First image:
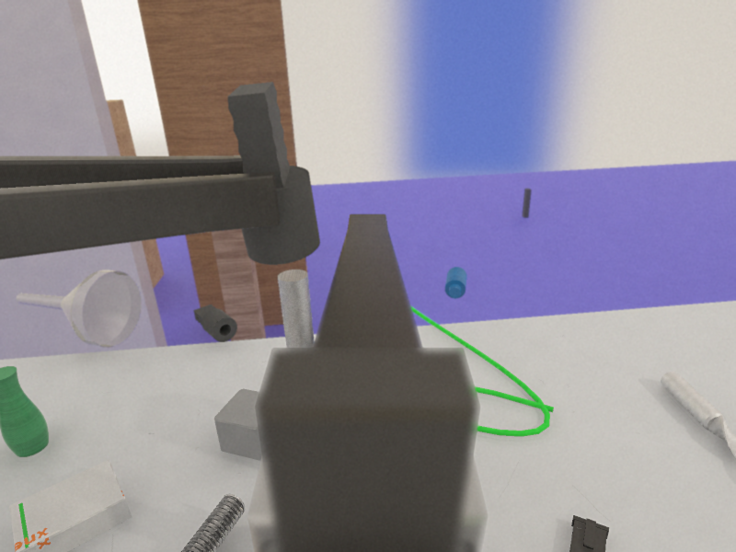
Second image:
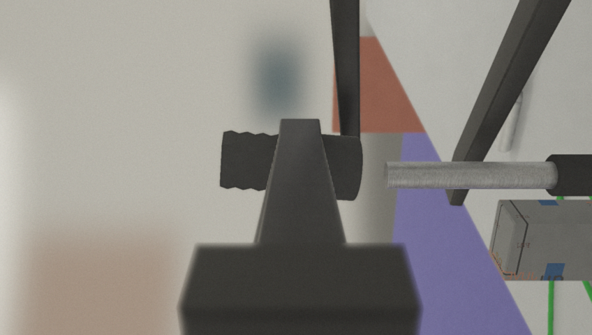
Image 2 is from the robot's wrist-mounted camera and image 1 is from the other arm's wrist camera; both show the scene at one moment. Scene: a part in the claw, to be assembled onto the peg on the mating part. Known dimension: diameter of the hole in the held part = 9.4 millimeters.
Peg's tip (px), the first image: [292, 275]
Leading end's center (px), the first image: [284, 247]
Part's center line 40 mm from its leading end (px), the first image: [253, 98]
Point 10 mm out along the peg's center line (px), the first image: [289, 243]
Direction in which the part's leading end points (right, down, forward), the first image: [0.09, 0.85, 0.52]
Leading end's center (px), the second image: [355, 168]
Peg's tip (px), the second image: [385, 175]
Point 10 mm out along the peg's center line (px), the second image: [354, 175]
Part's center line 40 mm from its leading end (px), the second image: [228, 159]
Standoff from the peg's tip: 10.1 mm
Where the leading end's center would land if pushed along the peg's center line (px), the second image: [387, 168]
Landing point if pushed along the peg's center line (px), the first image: [288, 279]
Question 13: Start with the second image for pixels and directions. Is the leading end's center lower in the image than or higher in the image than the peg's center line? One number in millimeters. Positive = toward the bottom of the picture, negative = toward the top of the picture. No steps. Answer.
-2.0
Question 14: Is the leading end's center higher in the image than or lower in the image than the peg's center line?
Higher
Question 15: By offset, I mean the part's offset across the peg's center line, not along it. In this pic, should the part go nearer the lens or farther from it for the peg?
Farther
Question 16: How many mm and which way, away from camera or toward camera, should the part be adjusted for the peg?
2.5 mm away from the camera.
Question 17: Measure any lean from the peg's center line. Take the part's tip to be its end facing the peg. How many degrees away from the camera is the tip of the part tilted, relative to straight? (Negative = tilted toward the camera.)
7°
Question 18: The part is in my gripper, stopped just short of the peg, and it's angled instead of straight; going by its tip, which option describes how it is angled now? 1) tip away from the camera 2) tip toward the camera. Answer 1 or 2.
1
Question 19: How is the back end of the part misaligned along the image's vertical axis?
Tilted up
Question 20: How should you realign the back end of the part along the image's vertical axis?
Tilt it down
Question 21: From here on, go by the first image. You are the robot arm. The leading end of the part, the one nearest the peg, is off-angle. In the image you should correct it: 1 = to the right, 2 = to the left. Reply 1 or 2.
2
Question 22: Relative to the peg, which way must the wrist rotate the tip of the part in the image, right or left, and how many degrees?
Left, 4 degrees
